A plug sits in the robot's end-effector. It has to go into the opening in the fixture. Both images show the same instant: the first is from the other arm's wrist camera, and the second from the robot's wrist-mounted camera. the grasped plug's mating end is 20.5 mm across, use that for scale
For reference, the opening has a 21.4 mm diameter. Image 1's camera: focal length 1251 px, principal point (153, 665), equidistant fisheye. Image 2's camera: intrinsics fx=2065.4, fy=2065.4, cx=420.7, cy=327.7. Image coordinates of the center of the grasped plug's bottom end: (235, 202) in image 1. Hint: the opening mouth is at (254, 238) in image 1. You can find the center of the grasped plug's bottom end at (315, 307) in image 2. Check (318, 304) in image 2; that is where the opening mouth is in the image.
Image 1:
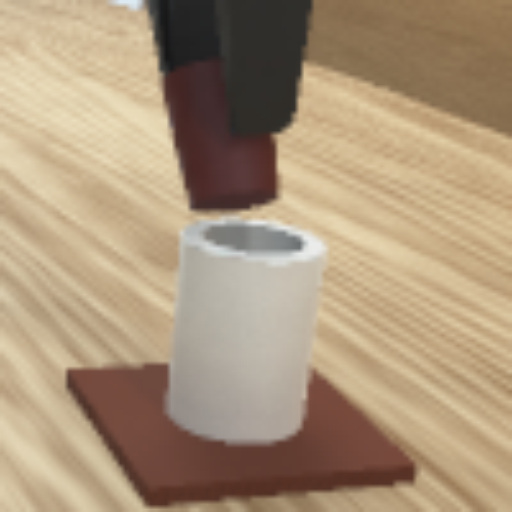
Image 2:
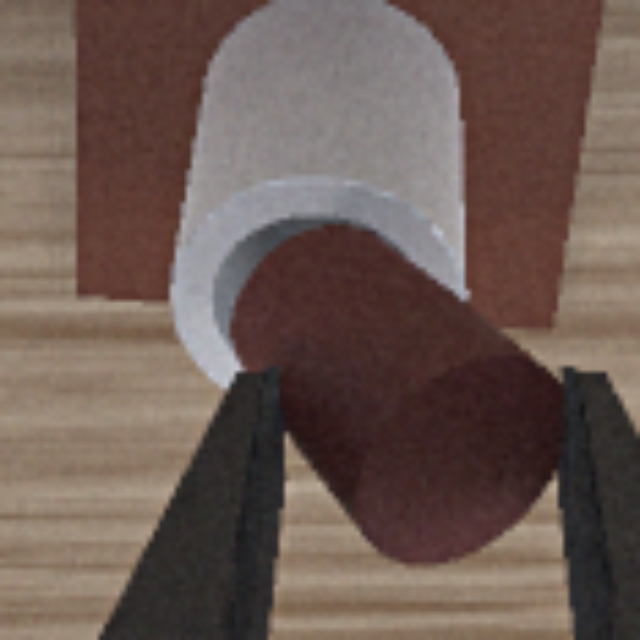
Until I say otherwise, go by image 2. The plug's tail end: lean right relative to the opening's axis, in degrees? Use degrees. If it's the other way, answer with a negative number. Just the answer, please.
+30

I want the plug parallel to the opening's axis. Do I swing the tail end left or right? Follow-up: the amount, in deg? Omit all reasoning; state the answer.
left, 30 degrees

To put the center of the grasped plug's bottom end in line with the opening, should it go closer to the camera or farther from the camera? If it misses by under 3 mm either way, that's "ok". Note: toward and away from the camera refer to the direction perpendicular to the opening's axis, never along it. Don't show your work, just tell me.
farther

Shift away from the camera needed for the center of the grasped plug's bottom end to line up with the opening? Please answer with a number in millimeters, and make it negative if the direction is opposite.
+5

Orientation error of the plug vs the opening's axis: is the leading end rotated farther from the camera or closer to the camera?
farther
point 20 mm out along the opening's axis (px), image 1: (264, 144)
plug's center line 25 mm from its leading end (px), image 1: (215, 87)
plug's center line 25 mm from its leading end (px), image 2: (450, 447)
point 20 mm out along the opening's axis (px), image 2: (309, 429)
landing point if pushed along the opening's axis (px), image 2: (318, 262)
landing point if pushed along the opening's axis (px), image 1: (231, 238)

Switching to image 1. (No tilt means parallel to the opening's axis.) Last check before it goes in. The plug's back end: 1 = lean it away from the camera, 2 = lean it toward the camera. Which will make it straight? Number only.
2

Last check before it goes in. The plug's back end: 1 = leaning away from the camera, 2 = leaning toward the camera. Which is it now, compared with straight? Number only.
1
